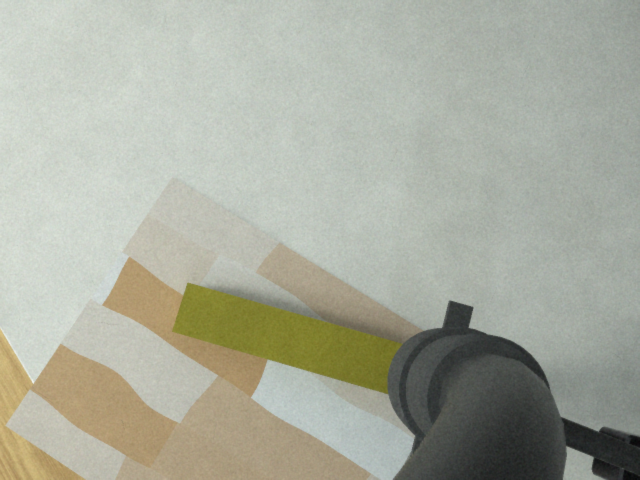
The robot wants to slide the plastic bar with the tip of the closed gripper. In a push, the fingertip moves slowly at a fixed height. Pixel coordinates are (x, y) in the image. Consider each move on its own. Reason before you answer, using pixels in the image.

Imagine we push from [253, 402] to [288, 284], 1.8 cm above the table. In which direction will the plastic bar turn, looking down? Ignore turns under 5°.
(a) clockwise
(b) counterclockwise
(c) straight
Center of mass: [288, 338]
Looking along the push, its line passes 1.3 cm left of the center of mass.
Pushing on the left turns it clockwise.
Answer: a

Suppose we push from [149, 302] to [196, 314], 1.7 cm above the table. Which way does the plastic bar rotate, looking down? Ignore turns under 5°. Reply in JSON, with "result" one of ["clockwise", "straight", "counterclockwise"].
Center of mass: [288, 338]
The line of the push goes through the center of mass.
That leaves almost no lever to turn it.
Answer: {"result": "straight"}
